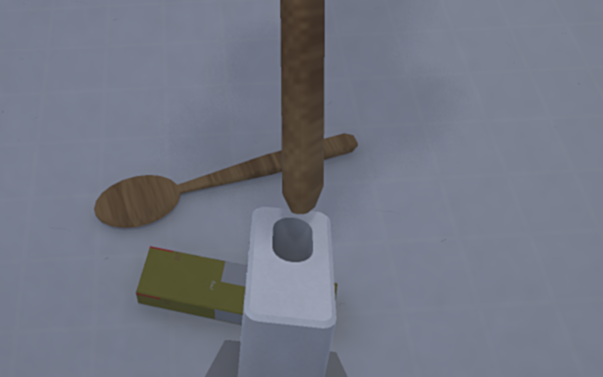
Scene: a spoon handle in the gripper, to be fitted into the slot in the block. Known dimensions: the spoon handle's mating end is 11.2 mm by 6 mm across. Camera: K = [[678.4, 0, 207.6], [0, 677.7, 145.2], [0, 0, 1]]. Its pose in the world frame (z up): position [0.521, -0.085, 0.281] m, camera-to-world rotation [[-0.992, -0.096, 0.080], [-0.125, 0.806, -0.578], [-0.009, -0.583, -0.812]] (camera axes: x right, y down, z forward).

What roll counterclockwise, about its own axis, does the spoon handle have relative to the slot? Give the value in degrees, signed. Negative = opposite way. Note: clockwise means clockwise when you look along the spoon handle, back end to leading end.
-24
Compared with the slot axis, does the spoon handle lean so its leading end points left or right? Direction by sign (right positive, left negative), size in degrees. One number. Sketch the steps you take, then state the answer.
Leading end at (303, 208)
30 mm back along its center line: (302, 54)
If it were straight, that would be at (323, 72)
The difference has a component of 23.1 px left
At about 5.69 px/mm, that's 23.1 / 5.69 = 4.1 mm
Its back end leans asin(4.1 / 30) = 8° that way, so its leading end points right
So: 8
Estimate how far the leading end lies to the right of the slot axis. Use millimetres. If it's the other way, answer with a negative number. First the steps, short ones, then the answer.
Leading end at (303, 208), slot at (292, 239)
Gap along the axis ≈ 5.4 mm
Pushed straight in, it lands at (300, 229)
Its miss has a component of 6.0 px right
Scale that way ≈ 5.11 px/mm
Offset = 6.0 / 5.11 = 1.2 mm
So: 1.2
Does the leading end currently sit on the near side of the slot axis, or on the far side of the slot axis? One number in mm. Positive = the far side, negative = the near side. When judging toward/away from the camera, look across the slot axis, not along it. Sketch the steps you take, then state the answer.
Leading end at (303, 208), slot at (292, 239)
Gap along the axis ≈ 5.4 mm
Pushed straight in, it lands at (300, 229)
Its miss has a component of 10.8 px to the far side
Scale that way ≈ 3.32 px/mm
Offset = 10.8 / 3.32 = 3.3 mm
So: 3.3
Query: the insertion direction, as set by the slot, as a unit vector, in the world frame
[0.00, 0.35, -0.94]
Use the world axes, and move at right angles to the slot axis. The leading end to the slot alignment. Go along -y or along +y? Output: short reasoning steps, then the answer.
Move right ≈ -1.2 mm, along [-1.00, 0.08, 0.03]
Move to the far side ≈ -3.2 mm, along [-0.08, -0.93, -0.35]
y: -1.2 × 0.08 + -3.2 × -0.93 = 2.9 mm
So: +y
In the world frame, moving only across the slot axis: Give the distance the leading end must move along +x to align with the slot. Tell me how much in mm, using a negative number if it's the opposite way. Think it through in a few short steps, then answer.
Move right ≈ -1.2 mm, along [-1.00, 0.08, 0.03]
Move to the far side ≈ -3.2 mm, along [-0.08, -0.93, -0.35]
x: -1.2 × -1.0 + -3.2 × -0.08 = 1.5 mm
So: 1.5
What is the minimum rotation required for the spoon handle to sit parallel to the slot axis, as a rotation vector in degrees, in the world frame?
[-19, -6, -2]
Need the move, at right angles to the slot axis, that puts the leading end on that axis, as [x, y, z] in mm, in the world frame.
[1.4, 2.9, 1.1]
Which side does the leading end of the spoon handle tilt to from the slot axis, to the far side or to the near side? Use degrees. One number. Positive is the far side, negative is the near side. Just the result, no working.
-18
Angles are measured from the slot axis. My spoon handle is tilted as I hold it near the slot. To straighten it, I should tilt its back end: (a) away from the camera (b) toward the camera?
b
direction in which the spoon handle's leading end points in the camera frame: [0.04, 0.97, 0.25]
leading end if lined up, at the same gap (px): (295, 218)
